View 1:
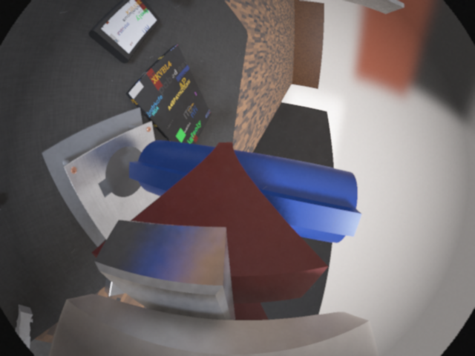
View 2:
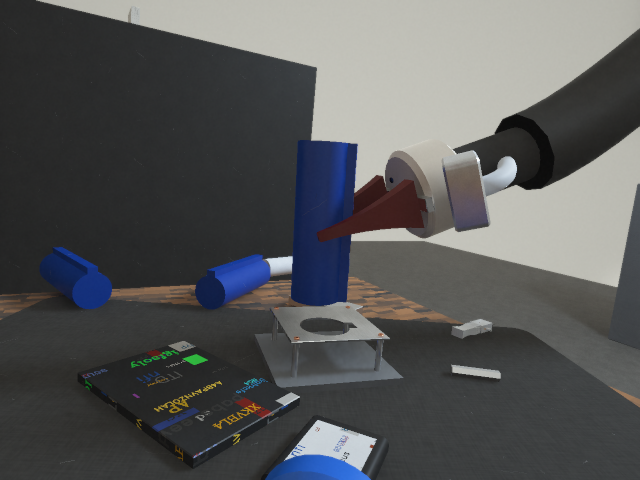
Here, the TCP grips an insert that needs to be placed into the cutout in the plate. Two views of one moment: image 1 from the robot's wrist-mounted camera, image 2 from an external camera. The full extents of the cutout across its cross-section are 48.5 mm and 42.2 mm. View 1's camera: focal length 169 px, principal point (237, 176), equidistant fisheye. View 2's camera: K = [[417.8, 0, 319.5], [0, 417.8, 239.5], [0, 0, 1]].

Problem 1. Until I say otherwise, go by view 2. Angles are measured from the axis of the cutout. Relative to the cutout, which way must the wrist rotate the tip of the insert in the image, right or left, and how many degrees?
Left, 2 degrees
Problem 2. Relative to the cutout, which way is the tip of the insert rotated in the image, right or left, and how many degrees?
Right, 2 degrees
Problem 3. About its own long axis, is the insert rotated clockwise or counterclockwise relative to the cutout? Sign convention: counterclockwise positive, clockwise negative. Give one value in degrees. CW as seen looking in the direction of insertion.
-25
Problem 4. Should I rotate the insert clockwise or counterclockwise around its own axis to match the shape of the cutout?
counterclockwise
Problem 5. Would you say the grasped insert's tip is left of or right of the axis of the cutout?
left
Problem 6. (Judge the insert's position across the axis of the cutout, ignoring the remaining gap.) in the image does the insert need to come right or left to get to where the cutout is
right
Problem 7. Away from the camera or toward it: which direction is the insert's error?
Toward the camera.
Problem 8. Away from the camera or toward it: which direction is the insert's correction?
Away from the camera.
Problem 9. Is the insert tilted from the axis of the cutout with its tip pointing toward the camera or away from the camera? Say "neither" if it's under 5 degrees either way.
neither
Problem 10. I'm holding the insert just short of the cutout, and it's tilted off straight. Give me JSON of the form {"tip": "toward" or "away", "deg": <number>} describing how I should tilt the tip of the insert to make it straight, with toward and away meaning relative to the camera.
{"tip": "toward", "deg": 2}
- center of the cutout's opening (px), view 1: (127, 172)
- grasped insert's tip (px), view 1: (157, 166)
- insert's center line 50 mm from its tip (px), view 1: (216, 180)
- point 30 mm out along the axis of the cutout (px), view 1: (149, 181)
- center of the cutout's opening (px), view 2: (324, 326)
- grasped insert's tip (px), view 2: (314, 297)
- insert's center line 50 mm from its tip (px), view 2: (318, 237)
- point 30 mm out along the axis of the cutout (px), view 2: (327, 291)
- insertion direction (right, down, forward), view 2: [-0.08, 0.99, 0.14]
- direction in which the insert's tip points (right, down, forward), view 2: [-0.06, 0.98, 0.18]
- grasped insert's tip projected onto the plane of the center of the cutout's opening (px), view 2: (312, 328)
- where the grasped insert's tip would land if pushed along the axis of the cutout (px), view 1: (137, 160)
